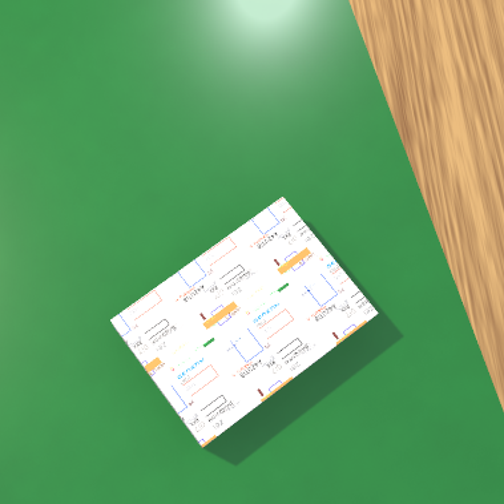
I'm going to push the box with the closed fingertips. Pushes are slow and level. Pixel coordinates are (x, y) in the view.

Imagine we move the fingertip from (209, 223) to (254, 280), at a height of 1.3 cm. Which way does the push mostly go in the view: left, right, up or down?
down

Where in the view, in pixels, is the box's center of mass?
(243, 320)

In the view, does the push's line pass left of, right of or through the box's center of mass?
Right of it

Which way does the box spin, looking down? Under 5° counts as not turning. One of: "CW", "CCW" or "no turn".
CW
